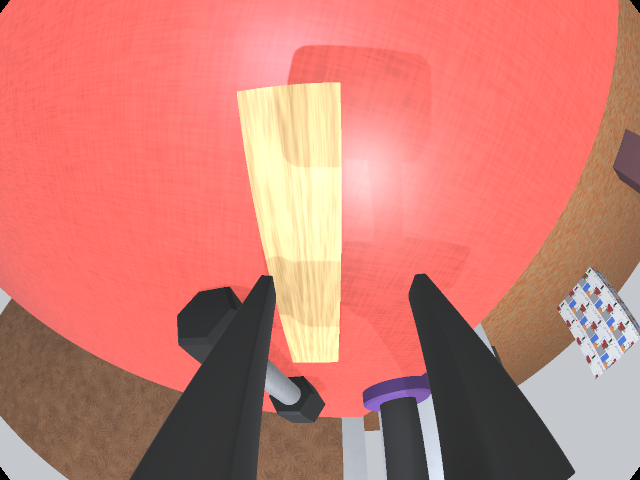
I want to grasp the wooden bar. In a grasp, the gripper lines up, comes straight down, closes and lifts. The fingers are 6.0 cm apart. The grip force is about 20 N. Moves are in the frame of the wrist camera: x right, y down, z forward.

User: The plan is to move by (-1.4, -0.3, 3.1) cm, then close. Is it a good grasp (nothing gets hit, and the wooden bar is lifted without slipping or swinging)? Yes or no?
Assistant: Yes

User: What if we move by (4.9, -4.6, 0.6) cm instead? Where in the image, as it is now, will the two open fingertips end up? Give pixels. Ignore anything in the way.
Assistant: (383, 183) and (486, 191)

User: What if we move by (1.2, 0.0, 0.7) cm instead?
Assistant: (302, 283) and (428, 281)
